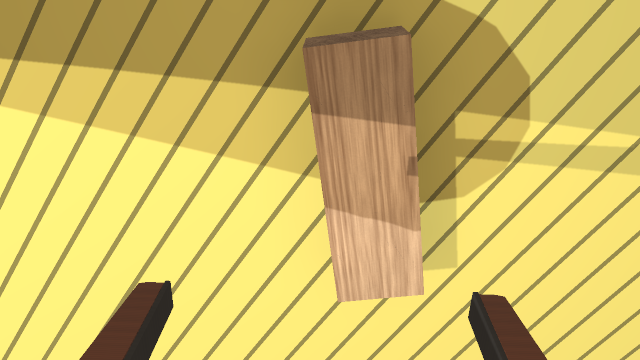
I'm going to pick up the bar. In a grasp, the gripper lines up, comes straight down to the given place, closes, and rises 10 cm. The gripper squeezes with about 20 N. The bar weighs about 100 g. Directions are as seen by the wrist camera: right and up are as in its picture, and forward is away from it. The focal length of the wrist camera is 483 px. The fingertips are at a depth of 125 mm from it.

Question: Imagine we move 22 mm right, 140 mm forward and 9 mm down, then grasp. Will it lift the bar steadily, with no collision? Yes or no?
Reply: Yes

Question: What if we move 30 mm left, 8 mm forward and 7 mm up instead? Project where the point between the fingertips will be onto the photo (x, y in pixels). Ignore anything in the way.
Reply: (209, 267)

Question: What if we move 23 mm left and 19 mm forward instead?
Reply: (243, 283)

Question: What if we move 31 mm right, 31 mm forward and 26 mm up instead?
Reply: (415, 193)

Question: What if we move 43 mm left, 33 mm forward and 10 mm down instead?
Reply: (190, 304)

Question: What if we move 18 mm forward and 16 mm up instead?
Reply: (320, 231)

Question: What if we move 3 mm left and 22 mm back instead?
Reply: (307, 324)

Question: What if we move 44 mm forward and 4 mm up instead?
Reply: (320, 255)
